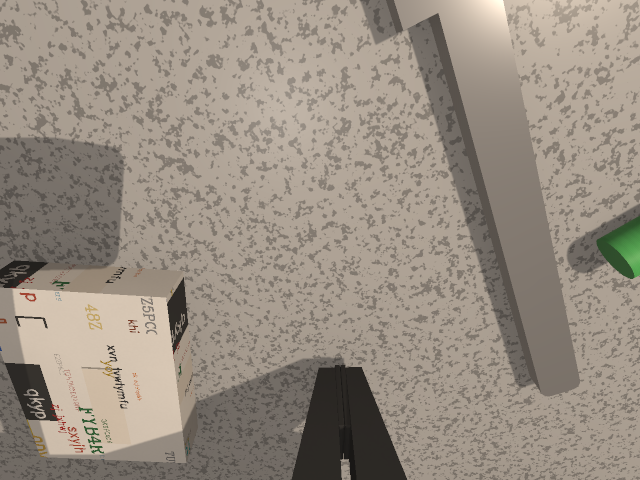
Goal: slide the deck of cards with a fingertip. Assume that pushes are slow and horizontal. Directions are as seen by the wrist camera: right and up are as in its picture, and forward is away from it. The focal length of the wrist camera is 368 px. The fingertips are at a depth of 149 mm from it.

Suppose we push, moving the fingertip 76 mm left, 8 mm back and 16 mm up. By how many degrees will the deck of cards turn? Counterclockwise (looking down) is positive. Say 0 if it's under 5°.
12
